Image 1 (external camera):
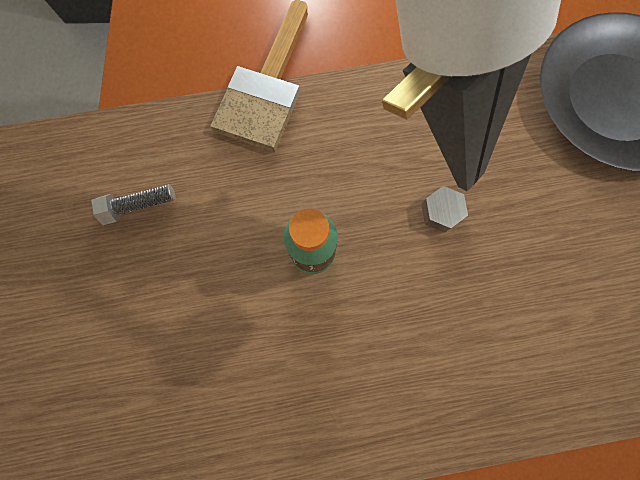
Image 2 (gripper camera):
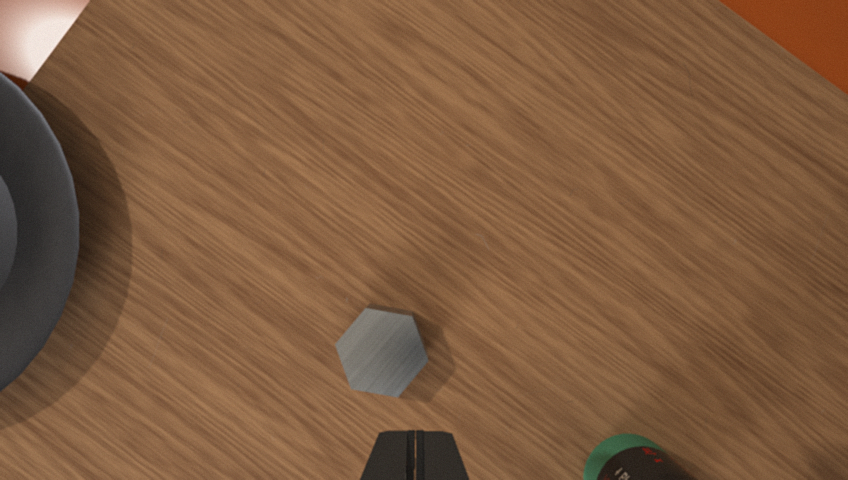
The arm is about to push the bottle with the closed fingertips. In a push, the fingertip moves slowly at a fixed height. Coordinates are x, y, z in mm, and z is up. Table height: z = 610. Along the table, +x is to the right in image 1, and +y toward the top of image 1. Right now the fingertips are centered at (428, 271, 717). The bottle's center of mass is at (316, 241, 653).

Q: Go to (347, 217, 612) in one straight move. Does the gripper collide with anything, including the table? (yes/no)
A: yes
